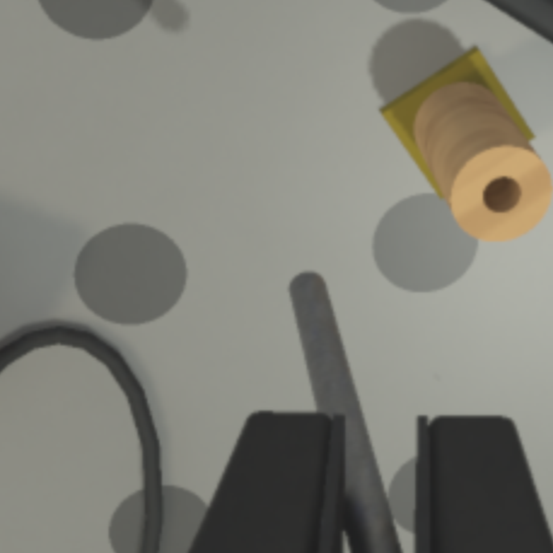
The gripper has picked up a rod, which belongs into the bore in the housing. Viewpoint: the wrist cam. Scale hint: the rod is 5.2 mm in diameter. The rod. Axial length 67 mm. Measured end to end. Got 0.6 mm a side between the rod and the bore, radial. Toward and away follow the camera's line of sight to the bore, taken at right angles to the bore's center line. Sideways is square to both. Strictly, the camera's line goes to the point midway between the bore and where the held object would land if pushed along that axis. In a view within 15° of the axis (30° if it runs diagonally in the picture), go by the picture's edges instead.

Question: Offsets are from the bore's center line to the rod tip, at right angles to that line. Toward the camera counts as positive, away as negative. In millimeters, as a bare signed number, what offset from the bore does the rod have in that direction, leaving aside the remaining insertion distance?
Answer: 13.1

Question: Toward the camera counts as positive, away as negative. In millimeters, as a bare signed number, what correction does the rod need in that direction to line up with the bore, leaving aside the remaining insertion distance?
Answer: -13.1

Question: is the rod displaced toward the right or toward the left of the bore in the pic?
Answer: toward the left

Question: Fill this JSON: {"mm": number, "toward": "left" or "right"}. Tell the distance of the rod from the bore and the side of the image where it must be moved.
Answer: {"mm": 32.1, "toward": "right"}

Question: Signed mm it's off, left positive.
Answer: 32.1 mm
